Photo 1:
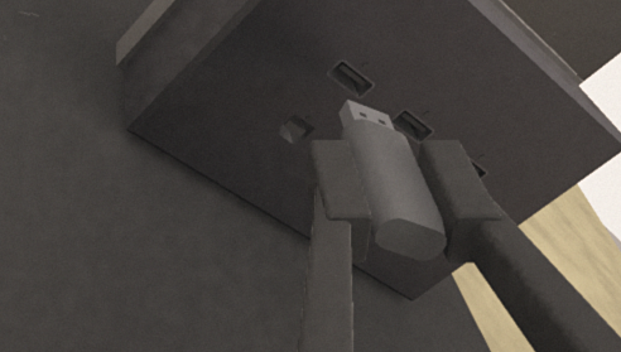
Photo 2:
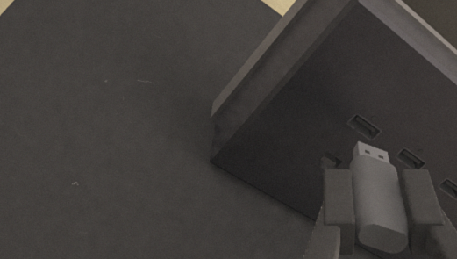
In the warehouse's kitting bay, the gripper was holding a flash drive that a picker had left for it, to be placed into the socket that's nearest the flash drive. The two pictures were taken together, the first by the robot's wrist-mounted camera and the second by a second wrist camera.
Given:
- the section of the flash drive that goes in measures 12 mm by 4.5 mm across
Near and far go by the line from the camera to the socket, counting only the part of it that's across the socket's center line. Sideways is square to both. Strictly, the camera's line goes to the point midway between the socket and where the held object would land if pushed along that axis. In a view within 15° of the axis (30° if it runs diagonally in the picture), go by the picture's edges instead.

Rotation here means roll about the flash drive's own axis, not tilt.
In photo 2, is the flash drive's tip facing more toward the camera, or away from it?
Away
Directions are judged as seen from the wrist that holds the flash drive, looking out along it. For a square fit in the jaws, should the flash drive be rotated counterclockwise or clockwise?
Counterclockwise
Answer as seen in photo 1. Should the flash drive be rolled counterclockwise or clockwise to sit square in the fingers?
Counterclockwise
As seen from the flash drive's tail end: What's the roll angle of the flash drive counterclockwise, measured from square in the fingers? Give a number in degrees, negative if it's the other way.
-23
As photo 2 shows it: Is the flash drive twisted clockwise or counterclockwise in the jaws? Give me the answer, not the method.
Clockwise
